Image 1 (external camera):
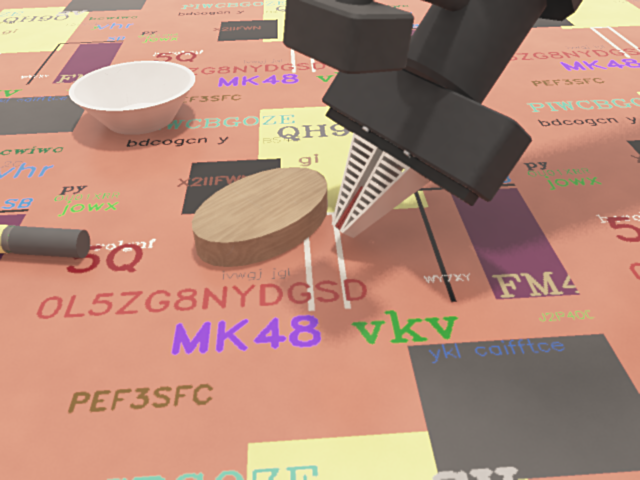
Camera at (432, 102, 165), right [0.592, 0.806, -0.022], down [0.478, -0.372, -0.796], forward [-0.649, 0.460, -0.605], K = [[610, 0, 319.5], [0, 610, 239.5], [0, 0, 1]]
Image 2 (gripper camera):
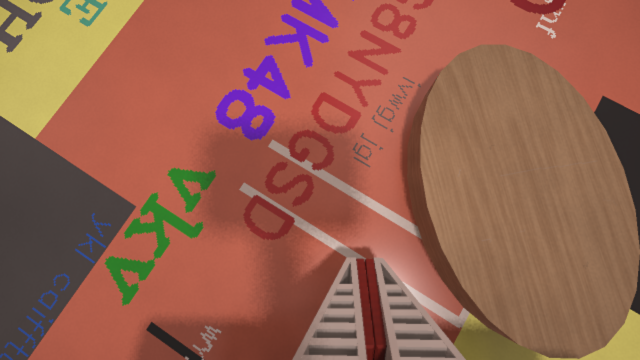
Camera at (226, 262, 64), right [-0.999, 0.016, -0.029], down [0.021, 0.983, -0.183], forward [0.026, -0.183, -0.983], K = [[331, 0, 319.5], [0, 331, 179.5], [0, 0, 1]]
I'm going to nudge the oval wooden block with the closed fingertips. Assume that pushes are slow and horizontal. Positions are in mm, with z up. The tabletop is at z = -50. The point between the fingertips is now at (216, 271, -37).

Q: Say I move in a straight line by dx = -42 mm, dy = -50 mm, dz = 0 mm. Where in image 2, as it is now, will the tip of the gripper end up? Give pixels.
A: (490, 106)

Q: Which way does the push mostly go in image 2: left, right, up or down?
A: up

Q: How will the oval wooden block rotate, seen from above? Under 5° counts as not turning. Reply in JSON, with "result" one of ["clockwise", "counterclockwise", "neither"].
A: {"result": "clockwise"}

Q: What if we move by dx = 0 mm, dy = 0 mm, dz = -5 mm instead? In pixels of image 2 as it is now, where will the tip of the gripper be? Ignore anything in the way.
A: (362, 268)
